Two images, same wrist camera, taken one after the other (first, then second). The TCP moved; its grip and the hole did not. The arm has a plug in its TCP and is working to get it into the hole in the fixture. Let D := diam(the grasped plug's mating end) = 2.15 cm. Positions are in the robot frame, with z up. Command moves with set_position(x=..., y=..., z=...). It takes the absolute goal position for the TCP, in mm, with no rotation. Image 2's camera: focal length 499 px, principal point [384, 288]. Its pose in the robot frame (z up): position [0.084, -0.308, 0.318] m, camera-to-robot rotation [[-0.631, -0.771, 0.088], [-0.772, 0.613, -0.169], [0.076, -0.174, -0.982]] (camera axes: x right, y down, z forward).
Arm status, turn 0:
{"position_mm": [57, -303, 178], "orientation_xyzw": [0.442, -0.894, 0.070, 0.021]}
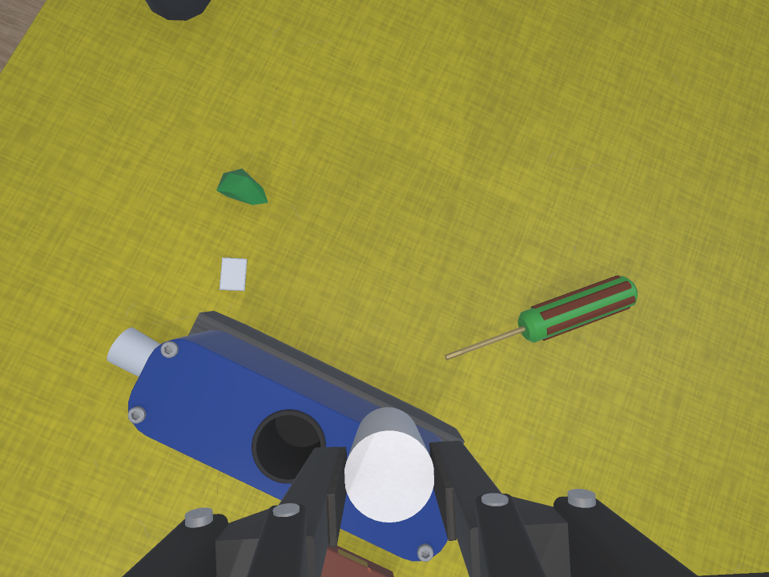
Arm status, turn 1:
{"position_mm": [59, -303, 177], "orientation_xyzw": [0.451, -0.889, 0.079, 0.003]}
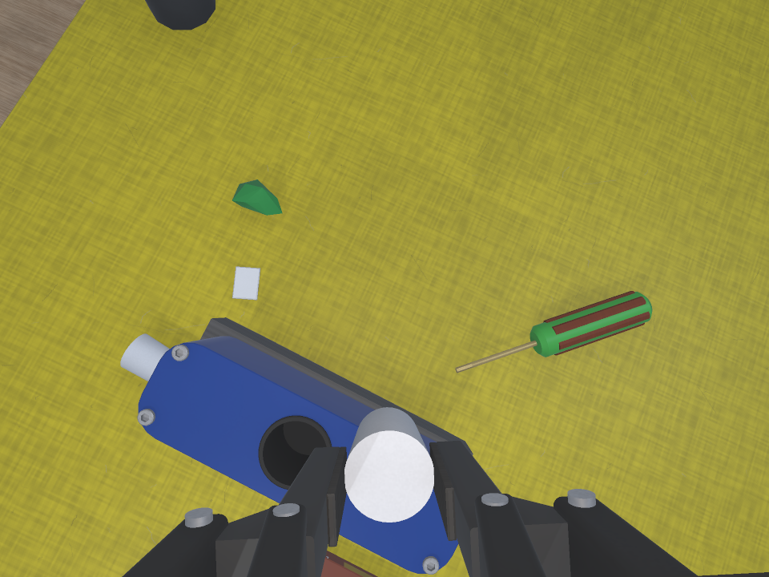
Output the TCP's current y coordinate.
-303 mm
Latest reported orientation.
[0.451, -0.889, 0.079, 0.003]
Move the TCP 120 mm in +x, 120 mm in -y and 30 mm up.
set_position(x=179, y=-423, z=207)
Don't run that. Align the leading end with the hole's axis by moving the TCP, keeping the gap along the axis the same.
set_position(x=73, y=-274, z=174)
